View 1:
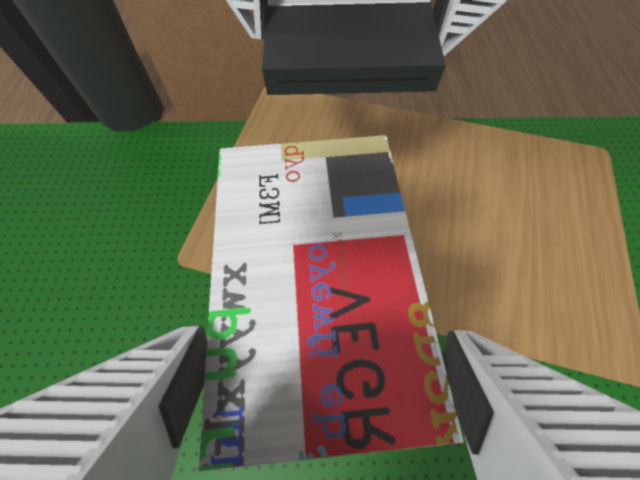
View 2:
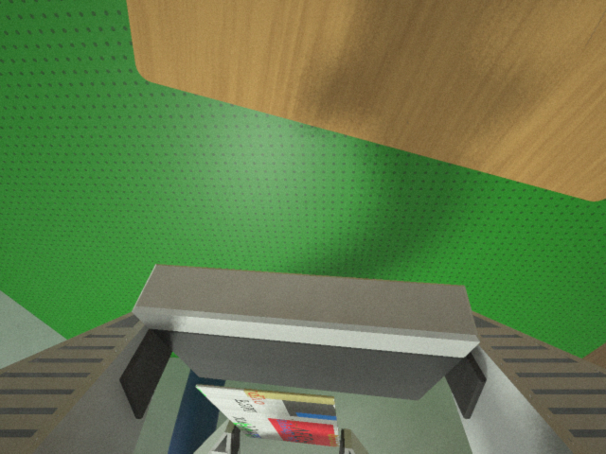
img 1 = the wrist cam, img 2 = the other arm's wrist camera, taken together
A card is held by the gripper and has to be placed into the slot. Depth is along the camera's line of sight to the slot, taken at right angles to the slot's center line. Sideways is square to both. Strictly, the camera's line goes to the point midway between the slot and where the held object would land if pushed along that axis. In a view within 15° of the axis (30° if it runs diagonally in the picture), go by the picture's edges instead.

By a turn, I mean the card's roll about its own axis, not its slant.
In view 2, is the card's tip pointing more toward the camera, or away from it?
toward

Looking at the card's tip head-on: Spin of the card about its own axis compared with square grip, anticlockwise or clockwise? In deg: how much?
0°
